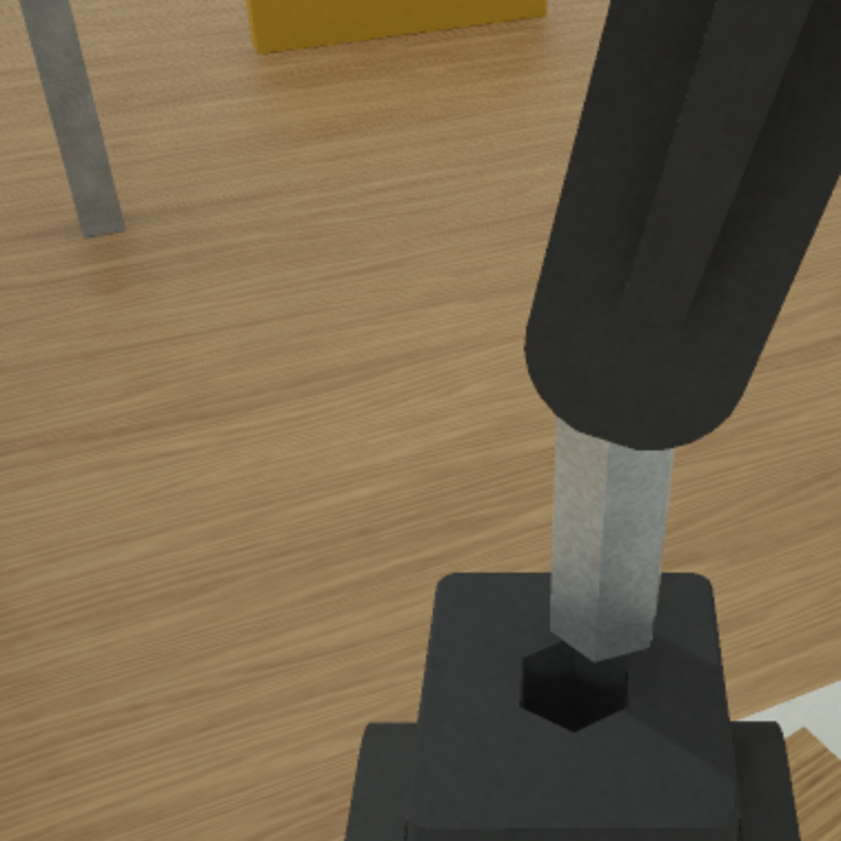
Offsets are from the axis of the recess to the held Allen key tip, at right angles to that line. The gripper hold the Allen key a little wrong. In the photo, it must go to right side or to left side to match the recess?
Left side
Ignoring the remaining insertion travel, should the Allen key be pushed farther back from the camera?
No.
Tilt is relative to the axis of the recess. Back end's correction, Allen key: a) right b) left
b
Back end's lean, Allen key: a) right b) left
a
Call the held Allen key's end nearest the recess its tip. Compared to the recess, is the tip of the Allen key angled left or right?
Left.
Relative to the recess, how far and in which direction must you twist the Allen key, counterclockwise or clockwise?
Twist it 11° counterclockwise.
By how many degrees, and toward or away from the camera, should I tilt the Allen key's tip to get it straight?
4 degrees, toward the camera.
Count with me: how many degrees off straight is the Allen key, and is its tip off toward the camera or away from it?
4 degrees, away from the camera.
